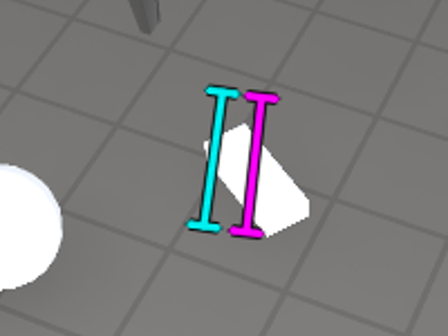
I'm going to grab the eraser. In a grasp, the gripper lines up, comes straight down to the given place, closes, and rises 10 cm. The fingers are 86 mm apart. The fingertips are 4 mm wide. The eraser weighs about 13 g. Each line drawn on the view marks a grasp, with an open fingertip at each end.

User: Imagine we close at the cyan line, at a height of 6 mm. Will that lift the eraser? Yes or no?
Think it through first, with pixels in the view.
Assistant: Open fingertips: (203, 226) and (222, 92)
Way in: clear.
The fingers overlap it by 7 mm from their tips.
They meet a corner or a slope.
That's too steep for friction to hold.
Answer: No
